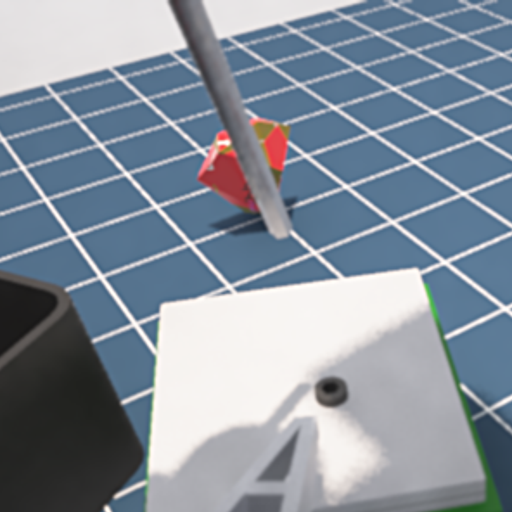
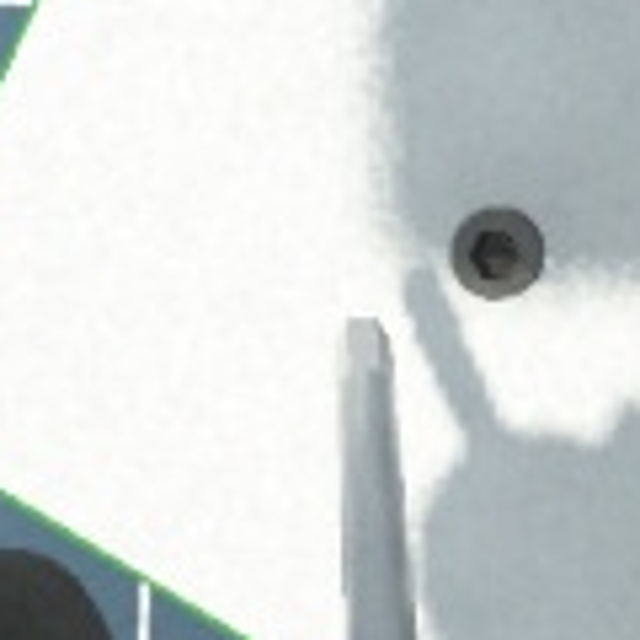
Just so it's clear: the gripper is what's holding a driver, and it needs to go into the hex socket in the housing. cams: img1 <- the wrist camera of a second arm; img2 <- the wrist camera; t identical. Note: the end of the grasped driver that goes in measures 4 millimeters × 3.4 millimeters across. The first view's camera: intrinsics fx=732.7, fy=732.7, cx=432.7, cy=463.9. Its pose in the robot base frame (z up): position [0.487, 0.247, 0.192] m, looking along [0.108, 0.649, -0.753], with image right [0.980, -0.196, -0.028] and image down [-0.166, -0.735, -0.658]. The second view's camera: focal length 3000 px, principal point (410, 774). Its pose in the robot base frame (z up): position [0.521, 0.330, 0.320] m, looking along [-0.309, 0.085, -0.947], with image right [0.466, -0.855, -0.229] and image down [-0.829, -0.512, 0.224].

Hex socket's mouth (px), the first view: (330, 387)
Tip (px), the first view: (281, 230)
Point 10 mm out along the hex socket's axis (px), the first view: (323, 351)
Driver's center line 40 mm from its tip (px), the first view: (193, 22)
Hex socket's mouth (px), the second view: (494, 254)
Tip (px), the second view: (362, 340)
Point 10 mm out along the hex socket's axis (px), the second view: (467, 262)
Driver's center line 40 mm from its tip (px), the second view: (378, 605)
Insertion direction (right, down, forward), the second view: [0.23, -0.22, 0.95]
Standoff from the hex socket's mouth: 38.2 mm
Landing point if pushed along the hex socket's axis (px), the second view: (480, 297)
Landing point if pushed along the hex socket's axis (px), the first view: (314, 392)
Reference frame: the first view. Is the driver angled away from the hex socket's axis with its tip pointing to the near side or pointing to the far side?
Far side
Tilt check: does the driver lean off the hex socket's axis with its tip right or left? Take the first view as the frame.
Right
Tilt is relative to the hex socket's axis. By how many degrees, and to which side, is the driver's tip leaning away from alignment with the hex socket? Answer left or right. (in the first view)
7 degrees, right
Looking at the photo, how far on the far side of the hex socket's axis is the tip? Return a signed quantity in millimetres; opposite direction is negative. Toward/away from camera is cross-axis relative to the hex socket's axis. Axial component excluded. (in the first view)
-0.6
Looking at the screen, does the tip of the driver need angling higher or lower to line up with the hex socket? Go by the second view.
Lower
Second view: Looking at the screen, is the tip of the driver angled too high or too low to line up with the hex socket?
Too high
